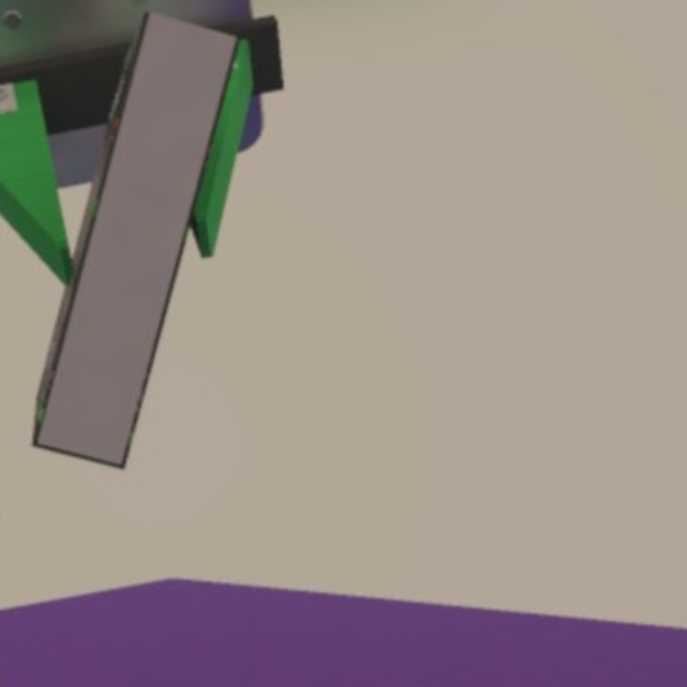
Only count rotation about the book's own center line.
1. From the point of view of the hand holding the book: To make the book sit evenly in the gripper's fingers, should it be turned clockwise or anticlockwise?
clockwise
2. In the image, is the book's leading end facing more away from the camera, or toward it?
toward
